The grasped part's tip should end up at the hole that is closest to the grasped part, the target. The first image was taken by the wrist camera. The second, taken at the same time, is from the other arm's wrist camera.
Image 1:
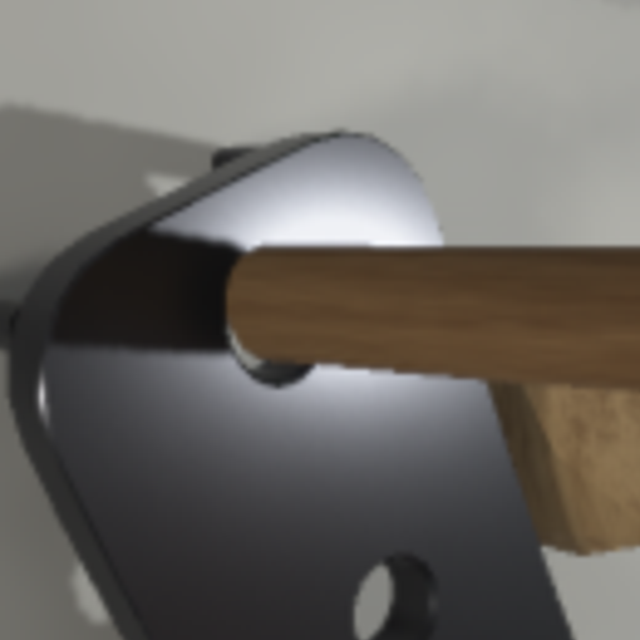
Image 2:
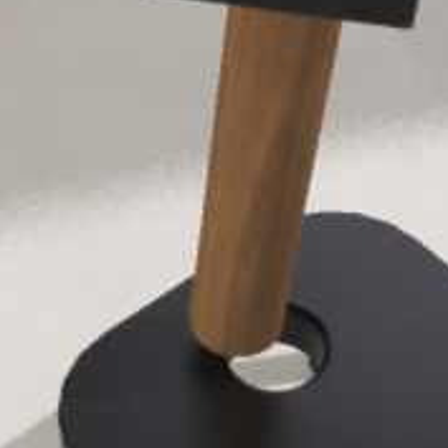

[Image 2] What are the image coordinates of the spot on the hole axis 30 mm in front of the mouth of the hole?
x=285, y=166

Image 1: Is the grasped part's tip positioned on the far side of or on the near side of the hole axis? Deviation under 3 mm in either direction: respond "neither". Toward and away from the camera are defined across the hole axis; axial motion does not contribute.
Near side

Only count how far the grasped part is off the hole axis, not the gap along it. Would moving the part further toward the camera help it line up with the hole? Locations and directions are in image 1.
No

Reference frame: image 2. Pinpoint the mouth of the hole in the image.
x=275, y=345

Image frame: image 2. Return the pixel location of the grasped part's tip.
x=235, y=321

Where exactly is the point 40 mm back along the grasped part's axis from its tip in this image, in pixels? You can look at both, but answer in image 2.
x=279, y=49

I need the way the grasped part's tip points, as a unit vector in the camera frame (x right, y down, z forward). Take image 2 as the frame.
[-0.10, 0.62, 0.78]

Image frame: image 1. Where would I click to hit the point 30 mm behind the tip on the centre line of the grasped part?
x=531, y=315

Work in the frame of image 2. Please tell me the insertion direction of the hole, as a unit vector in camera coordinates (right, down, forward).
[-0.01, 0.59, 0.81]

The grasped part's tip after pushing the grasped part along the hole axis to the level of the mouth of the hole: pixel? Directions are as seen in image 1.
x=246, y=299

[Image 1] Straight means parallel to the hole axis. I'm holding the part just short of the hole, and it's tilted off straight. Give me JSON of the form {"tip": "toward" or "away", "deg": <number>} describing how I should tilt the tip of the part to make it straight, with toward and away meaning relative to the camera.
{"tip": "away", "deg": 5.5}

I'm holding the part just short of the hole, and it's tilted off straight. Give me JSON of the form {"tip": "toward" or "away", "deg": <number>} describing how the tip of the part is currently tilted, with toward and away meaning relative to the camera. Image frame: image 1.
{"tip": "toward", "deg": 5.5}

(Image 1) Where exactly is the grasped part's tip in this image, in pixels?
x=268, y=301

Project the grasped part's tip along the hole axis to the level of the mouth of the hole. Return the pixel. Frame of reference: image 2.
x=235, y=340

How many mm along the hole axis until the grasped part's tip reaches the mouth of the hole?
3.6 mm

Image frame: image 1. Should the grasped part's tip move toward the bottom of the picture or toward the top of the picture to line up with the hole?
Down

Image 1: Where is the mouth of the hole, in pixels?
x=281, y=320

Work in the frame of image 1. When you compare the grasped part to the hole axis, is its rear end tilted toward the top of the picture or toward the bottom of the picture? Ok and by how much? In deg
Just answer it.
Up, 1.6°

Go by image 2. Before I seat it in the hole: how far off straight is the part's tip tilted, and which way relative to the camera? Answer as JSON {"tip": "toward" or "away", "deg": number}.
{"tip": "toward", "deg": 2.7}

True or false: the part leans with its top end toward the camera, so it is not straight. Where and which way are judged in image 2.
False
